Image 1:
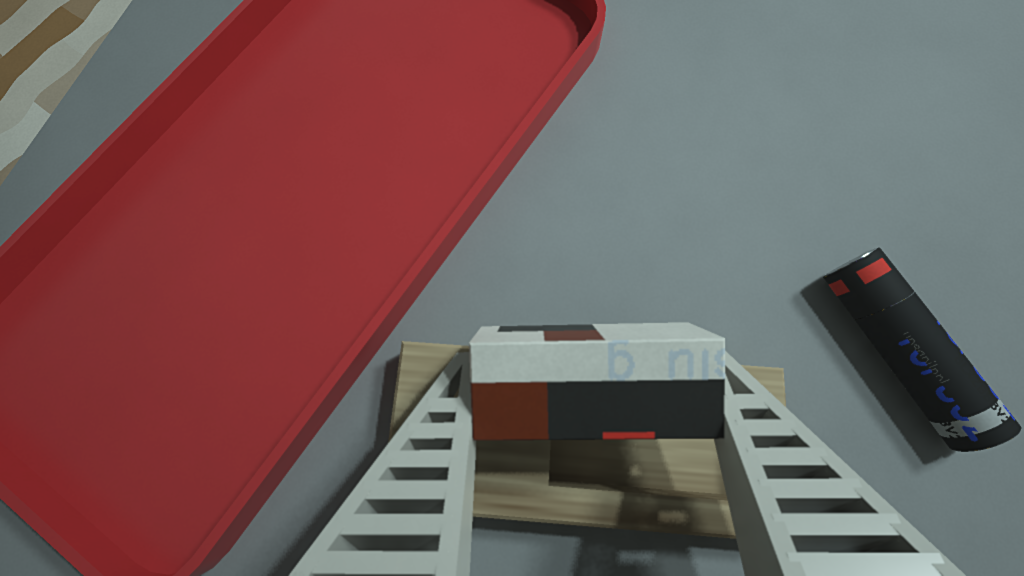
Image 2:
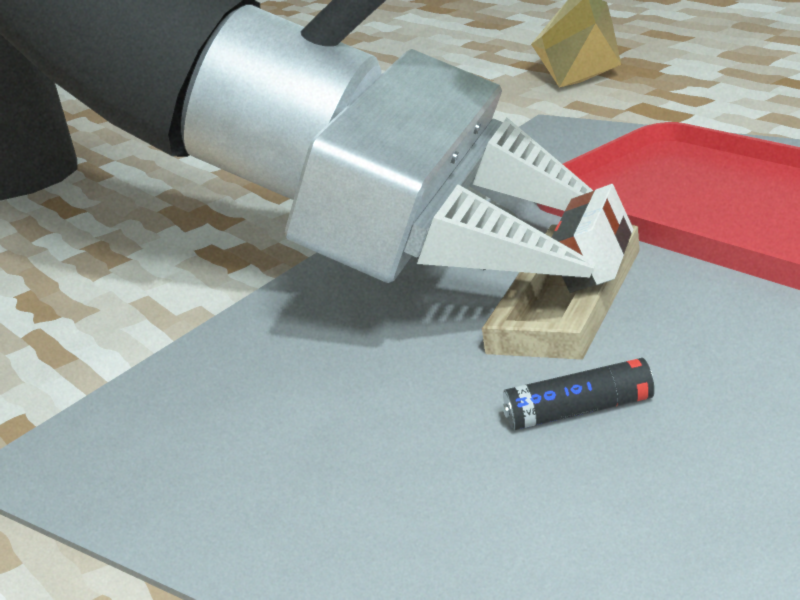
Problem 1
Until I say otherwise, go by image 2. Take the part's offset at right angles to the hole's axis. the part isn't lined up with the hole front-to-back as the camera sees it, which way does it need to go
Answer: forward, toward the camera
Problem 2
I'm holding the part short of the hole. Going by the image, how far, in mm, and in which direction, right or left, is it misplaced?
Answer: 22 mm, right
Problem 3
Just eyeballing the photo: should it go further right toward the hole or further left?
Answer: It should go further left.
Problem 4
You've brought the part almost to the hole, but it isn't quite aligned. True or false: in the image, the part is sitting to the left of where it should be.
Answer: False
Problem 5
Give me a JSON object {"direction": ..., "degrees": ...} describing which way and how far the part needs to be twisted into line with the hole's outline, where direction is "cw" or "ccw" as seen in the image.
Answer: {"direction": "cw", "degrees": 5}
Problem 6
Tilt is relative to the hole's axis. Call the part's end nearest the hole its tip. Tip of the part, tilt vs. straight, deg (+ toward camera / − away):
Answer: 6°
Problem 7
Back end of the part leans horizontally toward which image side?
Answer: Left
